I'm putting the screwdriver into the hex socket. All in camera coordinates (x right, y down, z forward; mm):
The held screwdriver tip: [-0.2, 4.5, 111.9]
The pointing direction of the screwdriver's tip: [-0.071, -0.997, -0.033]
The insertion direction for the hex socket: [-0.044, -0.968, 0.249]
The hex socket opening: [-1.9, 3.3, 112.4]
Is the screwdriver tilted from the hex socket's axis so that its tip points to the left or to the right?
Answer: left

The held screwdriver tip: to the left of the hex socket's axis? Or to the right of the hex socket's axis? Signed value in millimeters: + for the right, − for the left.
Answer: 1.6

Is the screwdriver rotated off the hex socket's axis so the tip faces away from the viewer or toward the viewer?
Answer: toward
